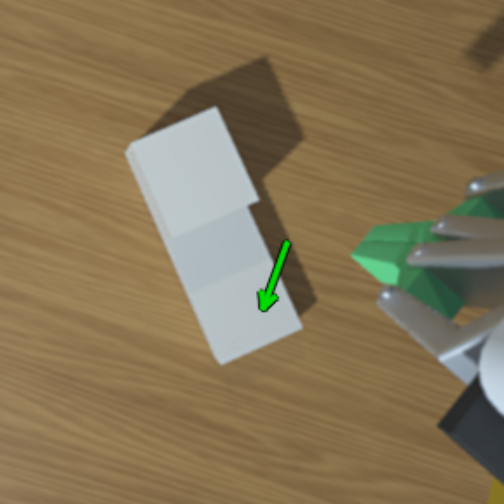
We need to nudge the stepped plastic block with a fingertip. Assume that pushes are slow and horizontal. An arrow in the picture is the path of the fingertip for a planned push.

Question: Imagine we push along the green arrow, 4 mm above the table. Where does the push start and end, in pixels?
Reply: From (286, 243) to (263, 307)

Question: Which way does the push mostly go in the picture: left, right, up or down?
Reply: down

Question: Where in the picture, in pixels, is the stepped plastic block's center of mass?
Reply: (202, 211)

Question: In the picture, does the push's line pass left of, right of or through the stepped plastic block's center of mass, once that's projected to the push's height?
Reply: Right of it

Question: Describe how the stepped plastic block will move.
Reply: It slides, and turns clockwise by about 15° (seen from above).
